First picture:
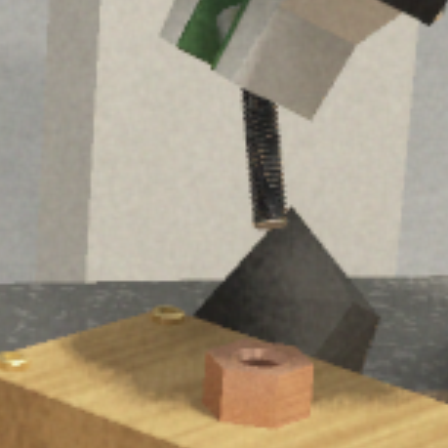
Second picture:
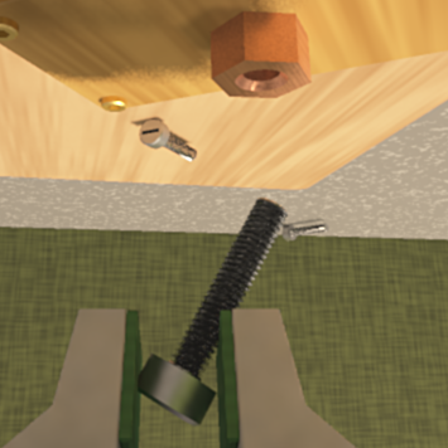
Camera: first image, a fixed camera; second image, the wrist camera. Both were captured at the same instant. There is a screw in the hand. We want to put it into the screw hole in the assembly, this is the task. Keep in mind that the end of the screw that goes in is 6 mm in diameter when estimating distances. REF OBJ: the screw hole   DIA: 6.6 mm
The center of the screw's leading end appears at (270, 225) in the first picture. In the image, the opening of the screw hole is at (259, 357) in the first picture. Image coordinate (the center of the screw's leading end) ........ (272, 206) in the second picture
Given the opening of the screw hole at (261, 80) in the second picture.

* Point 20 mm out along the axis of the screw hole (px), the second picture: (266, 189)
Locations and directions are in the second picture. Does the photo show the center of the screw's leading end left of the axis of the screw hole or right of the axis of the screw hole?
Right
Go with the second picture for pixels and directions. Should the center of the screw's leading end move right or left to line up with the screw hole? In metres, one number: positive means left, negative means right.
0.0009
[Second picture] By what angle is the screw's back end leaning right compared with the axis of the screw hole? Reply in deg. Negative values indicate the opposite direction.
-28.8
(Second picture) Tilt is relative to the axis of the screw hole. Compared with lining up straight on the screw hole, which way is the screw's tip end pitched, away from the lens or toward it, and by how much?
Away from the lens, 8.8°
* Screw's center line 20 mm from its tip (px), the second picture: (215, 313)
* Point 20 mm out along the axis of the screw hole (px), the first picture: (268, 241)
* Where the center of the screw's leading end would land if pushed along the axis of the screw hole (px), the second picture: (266, 81)
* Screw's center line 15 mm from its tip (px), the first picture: (262, 135)
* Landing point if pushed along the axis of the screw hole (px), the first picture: (260, 359)
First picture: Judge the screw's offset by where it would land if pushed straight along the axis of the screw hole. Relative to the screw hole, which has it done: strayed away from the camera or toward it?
toward
